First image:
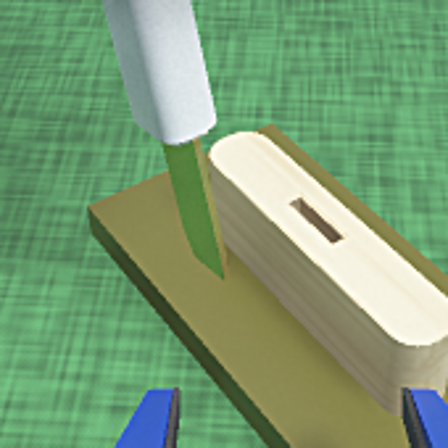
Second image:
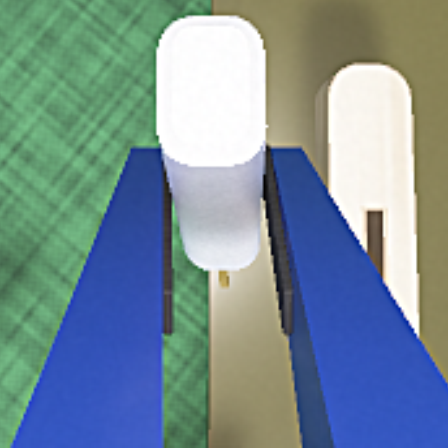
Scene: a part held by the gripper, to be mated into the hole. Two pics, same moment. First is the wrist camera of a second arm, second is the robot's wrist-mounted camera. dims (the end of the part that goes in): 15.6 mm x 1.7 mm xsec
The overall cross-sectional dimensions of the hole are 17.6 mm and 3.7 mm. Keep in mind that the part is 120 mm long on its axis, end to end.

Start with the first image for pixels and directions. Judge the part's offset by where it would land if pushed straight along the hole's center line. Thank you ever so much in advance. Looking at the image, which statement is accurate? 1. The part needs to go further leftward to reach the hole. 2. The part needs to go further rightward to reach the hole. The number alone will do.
2

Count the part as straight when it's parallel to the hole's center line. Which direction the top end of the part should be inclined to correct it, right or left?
It should be inclined to the right.

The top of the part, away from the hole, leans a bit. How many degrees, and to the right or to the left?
9° to the left

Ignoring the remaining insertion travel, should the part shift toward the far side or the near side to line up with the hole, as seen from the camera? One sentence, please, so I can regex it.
It should shift toward the far side.

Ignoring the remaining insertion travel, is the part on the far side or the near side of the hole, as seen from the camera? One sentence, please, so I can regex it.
It is on the near side.

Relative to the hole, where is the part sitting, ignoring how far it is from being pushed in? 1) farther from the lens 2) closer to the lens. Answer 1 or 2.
2

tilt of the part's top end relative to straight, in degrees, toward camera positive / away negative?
-7°

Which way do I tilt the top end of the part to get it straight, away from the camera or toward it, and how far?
Toward the camera, 7 degrees
